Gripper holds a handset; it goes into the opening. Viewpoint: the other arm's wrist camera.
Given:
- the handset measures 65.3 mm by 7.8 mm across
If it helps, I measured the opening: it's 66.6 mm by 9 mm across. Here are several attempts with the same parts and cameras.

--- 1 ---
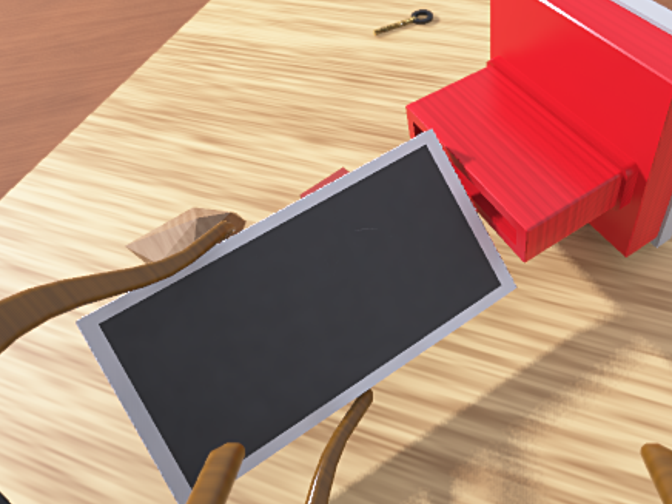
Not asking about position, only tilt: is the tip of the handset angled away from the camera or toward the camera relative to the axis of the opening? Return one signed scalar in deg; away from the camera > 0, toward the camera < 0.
-1

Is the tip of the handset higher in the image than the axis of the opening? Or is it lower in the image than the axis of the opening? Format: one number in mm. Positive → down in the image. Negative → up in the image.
12

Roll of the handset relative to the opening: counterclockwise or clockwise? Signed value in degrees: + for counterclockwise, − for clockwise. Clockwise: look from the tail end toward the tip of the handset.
-42

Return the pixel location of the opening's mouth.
(460, 178)

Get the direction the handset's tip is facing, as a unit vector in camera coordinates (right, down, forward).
[0.83, -0.46, 0.32]

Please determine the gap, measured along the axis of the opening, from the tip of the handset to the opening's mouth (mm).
3 mm

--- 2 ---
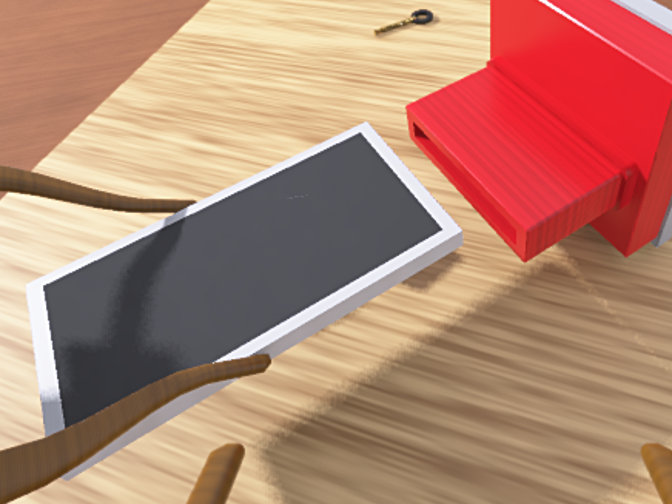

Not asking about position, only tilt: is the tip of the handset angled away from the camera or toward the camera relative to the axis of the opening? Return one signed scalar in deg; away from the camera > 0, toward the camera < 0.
0

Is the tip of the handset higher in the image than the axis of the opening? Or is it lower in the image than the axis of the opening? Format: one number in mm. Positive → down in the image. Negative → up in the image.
-9

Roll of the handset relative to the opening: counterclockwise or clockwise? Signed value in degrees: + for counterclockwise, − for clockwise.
1

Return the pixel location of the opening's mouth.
(460, 178)

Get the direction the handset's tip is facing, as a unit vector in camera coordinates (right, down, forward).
[0.84, -0.43, 0.33]

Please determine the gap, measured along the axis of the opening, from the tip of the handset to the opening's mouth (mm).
18 mm

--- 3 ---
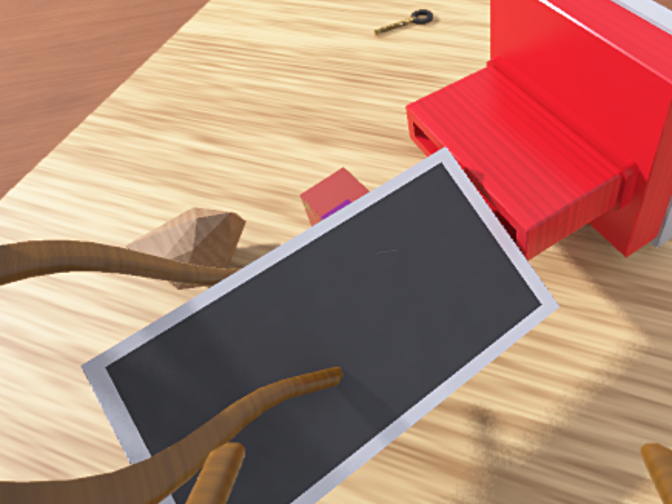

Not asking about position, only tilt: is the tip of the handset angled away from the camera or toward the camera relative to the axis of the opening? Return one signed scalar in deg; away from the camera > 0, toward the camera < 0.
2

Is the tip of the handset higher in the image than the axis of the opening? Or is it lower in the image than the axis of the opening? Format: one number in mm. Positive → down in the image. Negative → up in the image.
21

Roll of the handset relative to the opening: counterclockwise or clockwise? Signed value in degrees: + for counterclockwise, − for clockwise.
-27

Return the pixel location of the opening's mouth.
(460, 178)

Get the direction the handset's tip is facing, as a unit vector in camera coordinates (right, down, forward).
[0.80, -0.47, 0.37]

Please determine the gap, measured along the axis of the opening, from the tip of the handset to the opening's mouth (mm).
2 mm

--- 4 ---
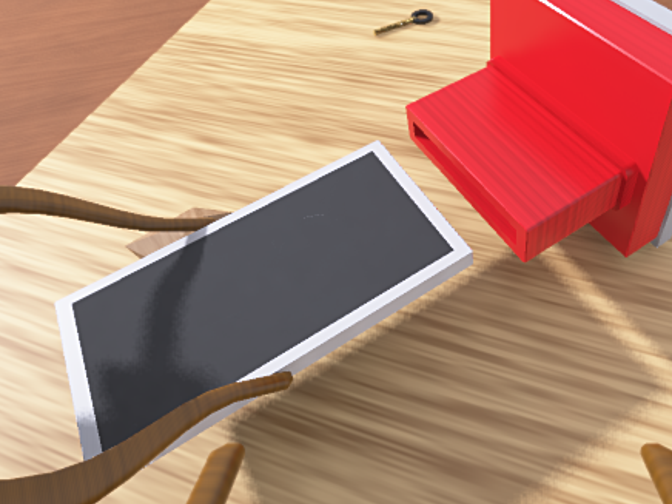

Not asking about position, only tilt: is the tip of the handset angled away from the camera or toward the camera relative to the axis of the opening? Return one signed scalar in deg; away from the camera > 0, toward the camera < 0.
0

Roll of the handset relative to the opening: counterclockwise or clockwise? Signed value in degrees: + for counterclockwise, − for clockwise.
0

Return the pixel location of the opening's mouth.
(460, 178)

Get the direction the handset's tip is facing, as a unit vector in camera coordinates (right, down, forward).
[0.84, -0.44, 0.32]

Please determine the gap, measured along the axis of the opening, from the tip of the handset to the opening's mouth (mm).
15 mm

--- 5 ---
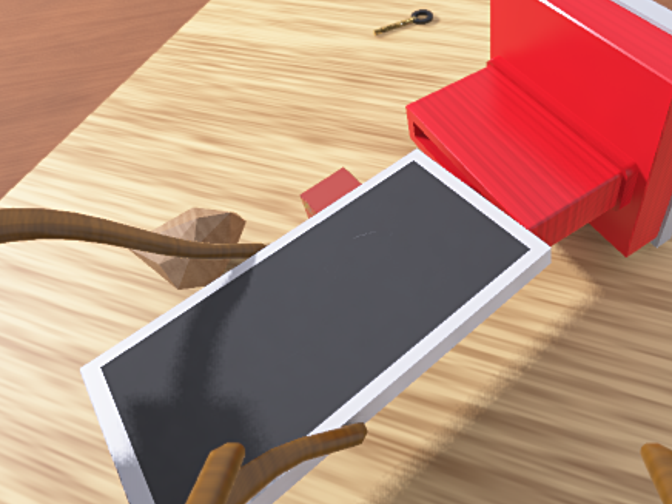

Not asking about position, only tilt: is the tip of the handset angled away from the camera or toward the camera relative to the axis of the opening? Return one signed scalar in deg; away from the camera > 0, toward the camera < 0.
5

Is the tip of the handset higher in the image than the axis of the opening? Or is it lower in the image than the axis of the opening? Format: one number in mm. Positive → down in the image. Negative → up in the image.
10

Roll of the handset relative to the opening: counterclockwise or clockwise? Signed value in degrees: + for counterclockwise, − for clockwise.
5

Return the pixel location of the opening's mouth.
(460, 178)

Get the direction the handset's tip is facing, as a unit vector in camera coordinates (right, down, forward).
[0.76, -0.50, 0.41]

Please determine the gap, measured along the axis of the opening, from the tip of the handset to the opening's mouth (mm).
4 mm

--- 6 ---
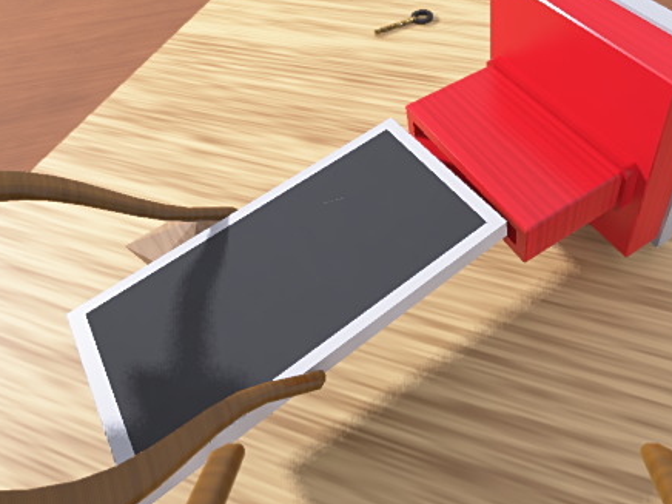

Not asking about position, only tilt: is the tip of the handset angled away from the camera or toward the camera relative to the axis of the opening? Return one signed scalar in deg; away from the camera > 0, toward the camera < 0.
1

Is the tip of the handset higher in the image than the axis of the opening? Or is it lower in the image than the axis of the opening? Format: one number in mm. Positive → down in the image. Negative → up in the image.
-5

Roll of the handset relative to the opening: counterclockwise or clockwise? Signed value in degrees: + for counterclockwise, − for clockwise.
0

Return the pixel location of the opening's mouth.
(460, 178)

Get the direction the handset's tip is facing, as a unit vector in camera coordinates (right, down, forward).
[0.79, -0.51, 0.34]

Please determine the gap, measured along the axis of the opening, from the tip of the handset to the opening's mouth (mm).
7 mm

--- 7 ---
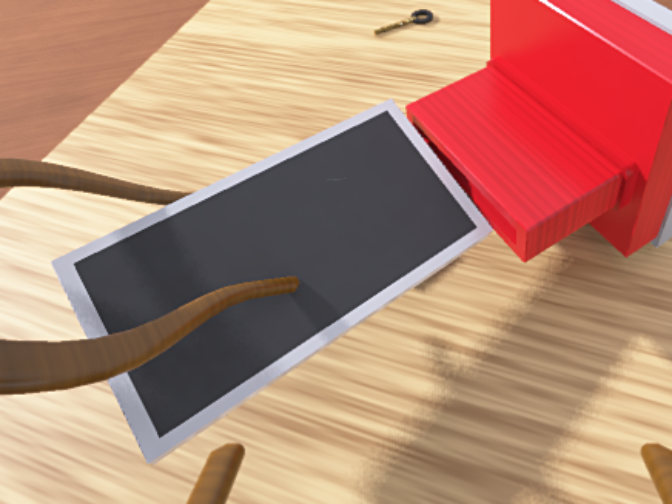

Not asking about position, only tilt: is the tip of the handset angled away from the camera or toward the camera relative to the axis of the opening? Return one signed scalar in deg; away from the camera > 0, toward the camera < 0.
8

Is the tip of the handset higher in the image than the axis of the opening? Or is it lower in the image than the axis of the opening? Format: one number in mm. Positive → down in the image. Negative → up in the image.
-8

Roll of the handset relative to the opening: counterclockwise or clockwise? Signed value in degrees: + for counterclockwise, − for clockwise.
-21

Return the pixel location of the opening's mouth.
(460, 178)

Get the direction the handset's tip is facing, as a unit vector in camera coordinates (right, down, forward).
[0.78, -0.42, 0.46]

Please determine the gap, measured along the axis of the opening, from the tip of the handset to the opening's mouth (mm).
3 mm

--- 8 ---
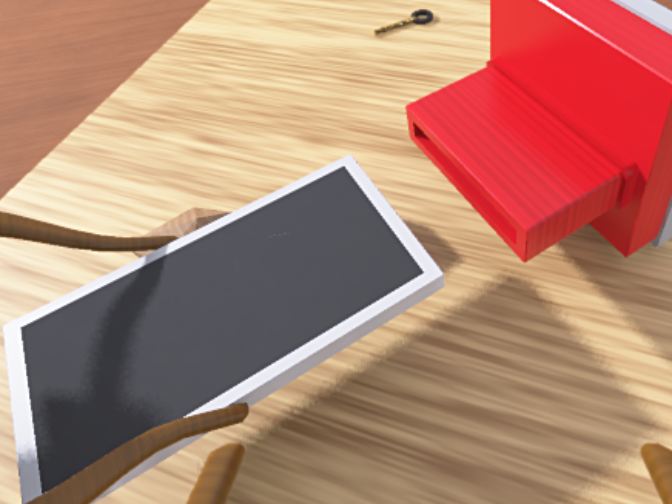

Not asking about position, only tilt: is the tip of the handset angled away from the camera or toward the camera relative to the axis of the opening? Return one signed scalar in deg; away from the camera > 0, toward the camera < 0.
0

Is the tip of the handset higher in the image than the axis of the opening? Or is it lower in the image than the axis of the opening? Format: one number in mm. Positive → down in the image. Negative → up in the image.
0

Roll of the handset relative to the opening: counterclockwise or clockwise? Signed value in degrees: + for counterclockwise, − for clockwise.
0

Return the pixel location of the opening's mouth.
(460, 178)

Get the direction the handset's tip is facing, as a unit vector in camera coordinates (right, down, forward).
[0.84, -0.43, 0.33]

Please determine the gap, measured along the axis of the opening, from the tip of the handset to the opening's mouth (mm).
29 mm
